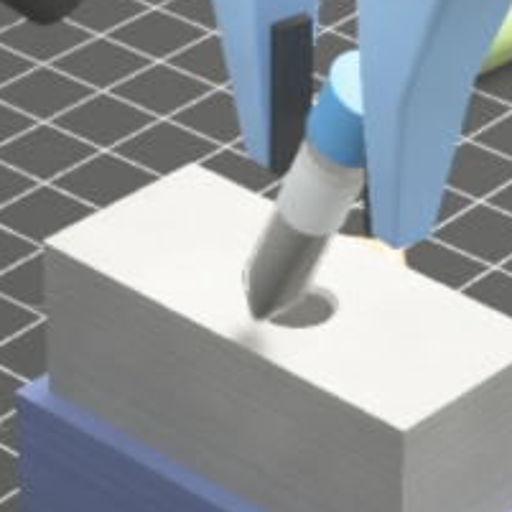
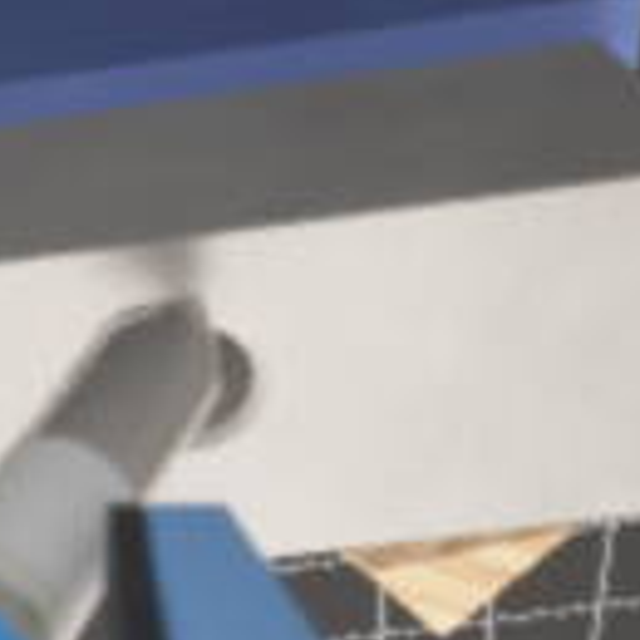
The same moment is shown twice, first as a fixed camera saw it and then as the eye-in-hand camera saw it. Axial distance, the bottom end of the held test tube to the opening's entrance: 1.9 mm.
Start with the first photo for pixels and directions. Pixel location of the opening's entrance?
x=297, y=304

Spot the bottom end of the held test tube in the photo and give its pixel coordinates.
x=257, y=316

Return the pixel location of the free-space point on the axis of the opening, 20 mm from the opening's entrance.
x=298, y=201

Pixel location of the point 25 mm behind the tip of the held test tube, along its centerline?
x=302, y=225

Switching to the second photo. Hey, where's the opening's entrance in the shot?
x=191, y=388

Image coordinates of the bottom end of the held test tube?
x=194, y=309

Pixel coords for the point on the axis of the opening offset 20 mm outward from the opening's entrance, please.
x=225, y=522

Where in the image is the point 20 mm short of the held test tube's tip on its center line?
x=112, y=430

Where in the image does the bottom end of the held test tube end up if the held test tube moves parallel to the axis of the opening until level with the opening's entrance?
x=190, y=298

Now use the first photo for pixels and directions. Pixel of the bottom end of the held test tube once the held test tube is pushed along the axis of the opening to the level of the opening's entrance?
x=257, y=326

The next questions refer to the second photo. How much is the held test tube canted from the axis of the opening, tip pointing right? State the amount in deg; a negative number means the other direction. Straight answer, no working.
24.8

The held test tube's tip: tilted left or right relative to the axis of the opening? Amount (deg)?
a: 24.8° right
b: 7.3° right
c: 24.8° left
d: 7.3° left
a

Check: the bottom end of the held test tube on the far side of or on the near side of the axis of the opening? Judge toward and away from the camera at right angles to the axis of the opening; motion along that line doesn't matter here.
Near side

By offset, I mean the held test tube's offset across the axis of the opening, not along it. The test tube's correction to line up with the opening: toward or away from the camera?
Away

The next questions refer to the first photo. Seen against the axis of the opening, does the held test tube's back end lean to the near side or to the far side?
Near side
